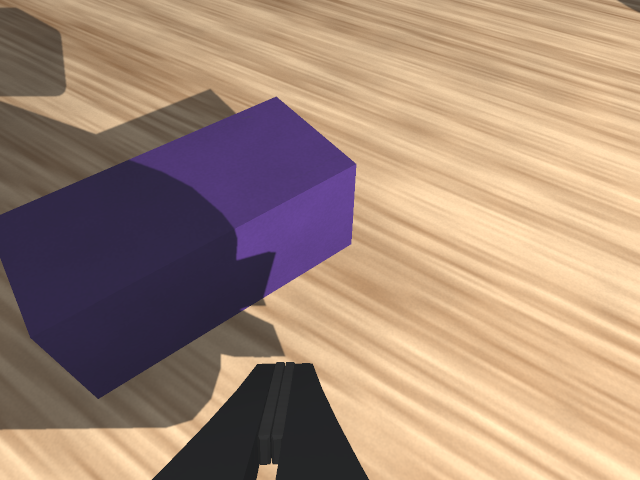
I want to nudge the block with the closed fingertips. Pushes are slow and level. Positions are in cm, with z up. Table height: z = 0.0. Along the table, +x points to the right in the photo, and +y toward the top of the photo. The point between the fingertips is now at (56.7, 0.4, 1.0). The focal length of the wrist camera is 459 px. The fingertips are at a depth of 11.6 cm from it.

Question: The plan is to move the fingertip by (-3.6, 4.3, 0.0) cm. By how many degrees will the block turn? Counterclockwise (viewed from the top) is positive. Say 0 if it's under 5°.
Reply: -32

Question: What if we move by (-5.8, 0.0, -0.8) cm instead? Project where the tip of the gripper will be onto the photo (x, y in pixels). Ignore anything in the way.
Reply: (72, 385)

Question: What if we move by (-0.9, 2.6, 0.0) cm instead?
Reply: (258, 285)

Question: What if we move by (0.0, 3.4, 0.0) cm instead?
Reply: (291, 262)

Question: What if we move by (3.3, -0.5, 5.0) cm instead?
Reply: (465, 278)
